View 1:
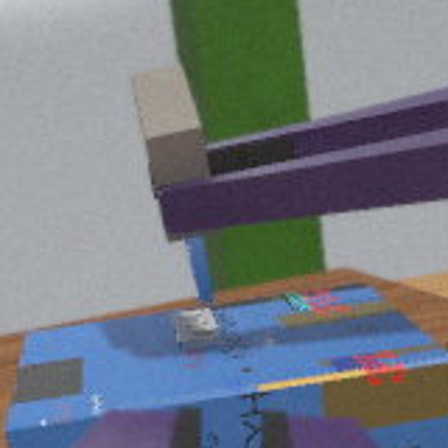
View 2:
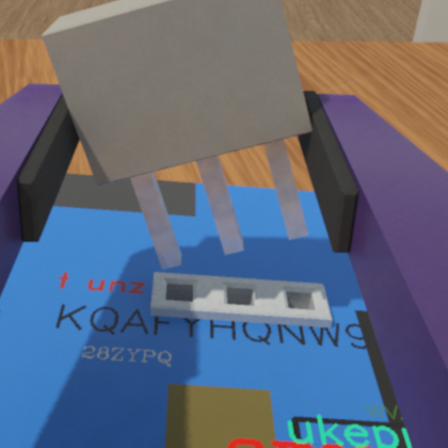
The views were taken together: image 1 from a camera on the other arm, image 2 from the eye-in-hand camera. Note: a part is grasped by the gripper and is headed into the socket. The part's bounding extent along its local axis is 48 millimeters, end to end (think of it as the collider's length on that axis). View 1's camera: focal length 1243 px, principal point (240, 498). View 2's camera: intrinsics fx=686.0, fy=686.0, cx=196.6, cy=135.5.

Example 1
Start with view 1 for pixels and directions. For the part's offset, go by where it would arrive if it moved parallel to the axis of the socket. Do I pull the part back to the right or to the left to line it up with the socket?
left
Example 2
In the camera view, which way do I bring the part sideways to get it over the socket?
To the left
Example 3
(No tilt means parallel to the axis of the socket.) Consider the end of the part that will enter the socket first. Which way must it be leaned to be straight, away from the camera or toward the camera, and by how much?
Toward the camera, 21°
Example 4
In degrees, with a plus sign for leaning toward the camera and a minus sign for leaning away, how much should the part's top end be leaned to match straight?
-21°
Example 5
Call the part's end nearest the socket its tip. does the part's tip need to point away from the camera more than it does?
no
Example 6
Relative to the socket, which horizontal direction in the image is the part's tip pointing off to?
Right
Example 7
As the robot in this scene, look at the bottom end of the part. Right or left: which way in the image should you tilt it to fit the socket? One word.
left
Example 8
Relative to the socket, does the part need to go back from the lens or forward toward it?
Back from the lens, 2.6 mm.
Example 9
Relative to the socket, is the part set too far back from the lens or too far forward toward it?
Too far forward toward the lens, 2.6 mm.
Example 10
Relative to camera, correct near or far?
Far
